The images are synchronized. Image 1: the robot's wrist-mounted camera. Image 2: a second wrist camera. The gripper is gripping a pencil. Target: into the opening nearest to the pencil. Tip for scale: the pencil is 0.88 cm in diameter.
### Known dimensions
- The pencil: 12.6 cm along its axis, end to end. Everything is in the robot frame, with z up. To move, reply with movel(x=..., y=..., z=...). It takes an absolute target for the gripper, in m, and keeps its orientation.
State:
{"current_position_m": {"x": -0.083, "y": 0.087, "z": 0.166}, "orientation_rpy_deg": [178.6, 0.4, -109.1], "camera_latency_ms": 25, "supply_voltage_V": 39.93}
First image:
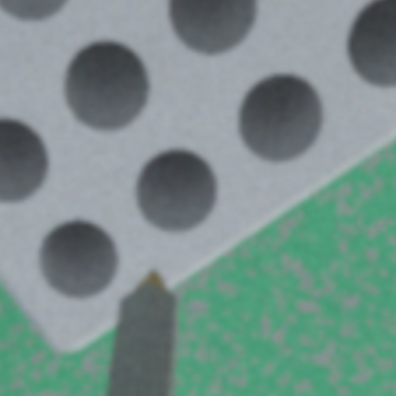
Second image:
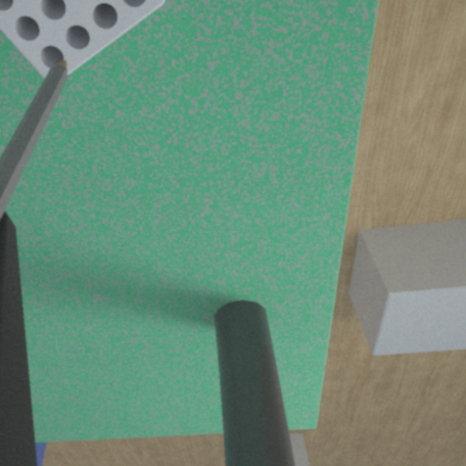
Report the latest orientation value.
[178.6, 0.4, -109.1]
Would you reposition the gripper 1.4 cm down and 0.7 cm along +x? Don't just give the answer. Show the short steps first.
Now at {"x": -0.083, "y": 0.087, "z": 0.166}
Move by {"x": 0.007, "y": 0.000, "z": -0.014}
x: -0.083 + 0.007 = -0.076
y: 0.087 + 0.000 = 0.087
z: 0.166 - 0.014 = 0.152
So: movel(x=-0.076, y=0.087, z=0.152)
